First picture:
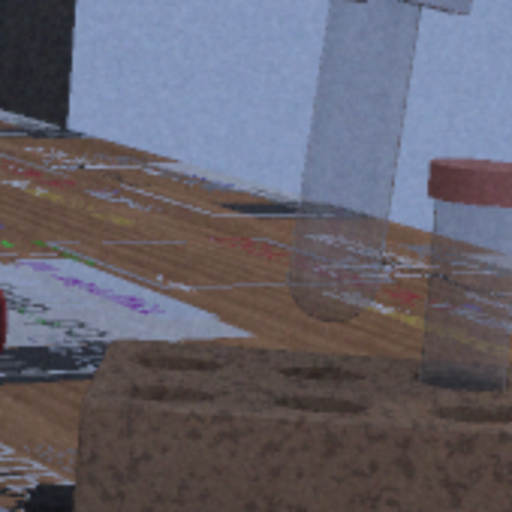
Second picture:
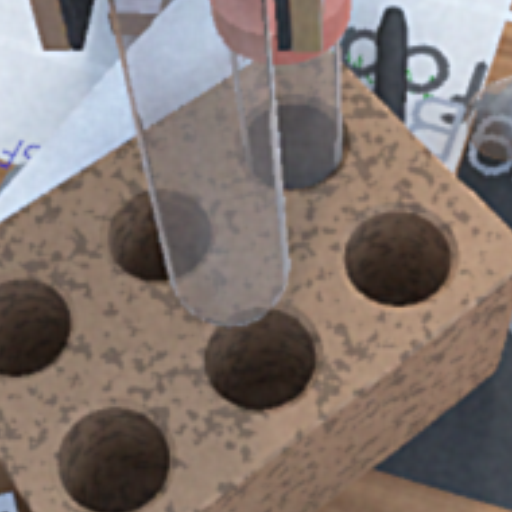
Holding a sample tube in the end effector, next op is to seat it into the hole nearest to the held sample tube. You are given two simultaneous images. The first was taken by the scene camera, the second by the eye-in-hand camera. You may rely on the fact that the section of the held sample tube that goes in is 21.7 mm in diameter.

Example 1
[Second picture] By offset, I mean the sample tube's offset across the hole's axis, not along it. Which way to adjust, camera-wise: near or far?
Near.

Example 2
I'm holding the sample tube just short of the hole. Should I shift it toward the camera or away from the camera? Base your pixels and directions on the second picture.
I should shift it toward the camera.

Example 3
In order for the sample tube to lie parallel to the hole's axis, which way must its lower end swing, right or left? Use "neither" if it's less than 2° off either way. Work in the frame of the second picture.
neither

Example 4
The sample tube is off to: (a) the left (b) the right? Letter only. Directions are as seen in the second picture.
a

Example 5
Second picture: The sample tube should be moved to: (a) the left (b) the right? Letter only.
b

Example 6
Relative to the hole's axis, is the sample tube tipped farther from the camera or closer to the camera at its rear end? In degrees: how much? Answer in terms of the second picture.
Farther, 6.7°

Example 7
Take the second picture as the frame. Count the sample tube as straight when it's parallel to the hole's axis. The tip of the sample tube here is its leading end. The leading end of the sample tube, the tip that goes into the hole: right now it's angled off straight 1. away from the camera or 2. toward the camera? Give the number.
2
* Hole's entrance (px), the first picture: (320, 400)
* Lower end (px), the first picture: (326, 321)
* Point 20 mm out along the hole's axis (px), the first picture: (327, 317)
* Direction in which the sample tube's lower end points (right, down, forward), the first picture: [-0.15, 0.99, 0.01]
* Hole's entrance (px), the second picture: (259, 355)
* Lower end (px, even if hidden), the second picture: (234, 297)
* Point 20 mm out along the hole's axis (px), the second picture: (251, 314)
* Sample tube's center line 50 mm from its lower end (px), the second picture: (206, 125)
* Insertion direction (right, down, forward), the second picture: [0.00, 0.61, 0.79]
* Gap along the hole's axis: 18.1 mm
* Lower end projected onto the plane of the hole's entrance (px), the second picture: (242, 335)
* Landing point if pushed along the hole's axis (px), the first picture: (320, 395)
